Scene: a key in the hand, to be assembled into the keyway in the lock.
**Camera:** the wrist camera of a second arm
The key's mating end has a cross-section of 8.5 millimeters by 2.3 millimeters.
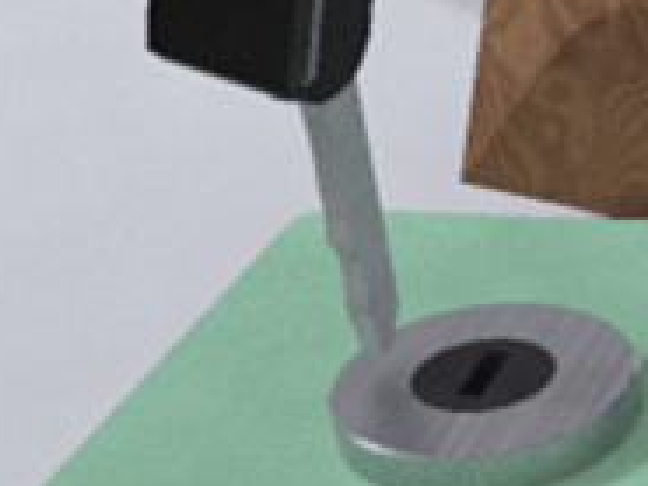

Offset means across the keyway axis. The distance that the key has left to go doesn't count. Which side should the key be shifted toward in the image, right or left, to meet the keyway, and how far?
Right, 9.6 mm
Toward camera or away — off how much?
4.9 mm away from the camera.
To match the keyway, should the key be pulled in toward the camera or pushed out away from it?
Pulled in
